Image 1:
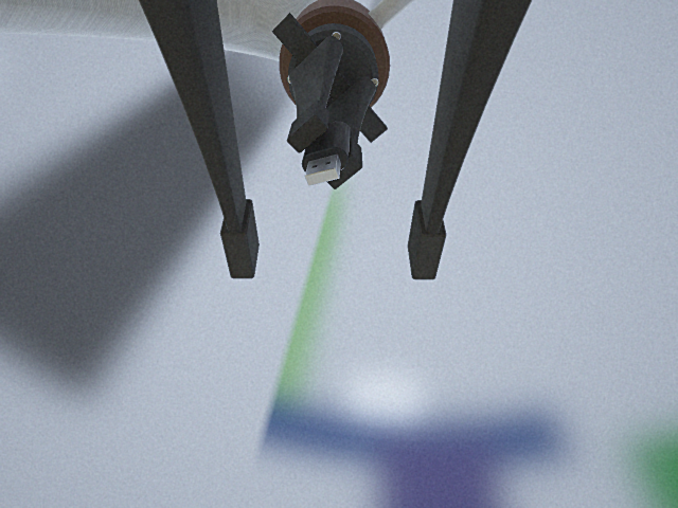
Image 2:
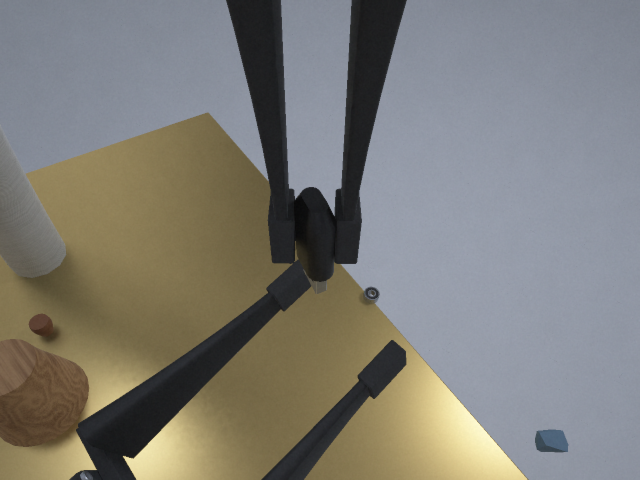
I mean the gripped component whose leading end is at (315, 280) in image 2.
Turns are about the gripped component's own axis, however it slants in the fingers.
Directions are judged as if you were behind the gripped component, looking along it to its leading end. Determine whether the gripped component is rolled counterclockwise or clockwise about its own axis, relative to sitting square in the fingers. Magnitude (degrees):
Counterclockwise, 25°
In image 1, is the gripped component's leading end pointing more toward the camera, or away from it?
Toward
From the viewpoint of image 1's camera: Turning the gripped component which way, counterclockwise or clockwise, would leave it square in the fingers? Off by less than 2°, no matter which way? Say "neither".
Counterclockwise
